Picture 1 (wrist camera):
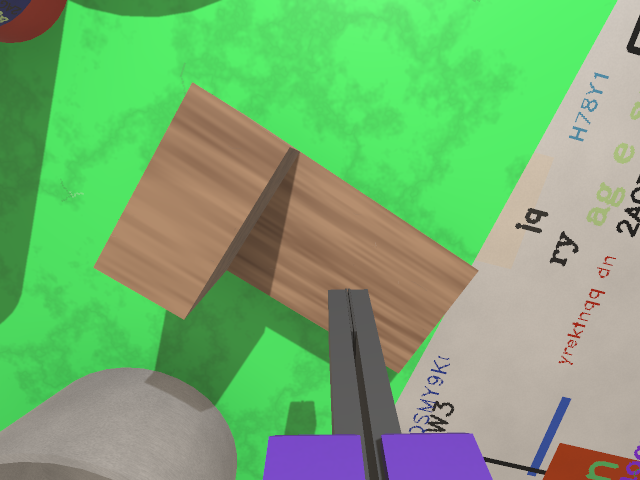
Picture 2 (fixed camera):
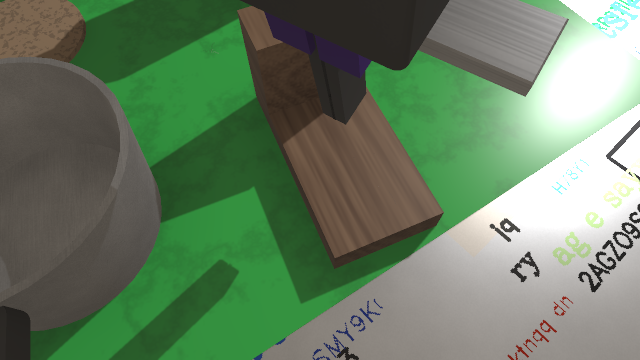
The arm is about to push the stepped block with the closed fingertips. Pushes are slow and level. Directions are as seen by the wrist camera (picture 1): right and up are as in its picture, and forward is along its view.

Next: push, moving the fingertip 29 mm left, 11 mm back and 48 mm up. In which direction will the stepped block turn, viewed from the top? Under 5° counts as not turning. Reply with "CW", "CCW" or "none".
CCW

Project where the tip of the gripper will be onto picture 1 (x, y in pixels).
(246, 147)

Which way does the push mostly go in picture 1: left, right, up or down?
up

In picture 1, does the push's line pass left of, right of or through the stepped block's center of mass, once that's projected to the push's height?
Right of it
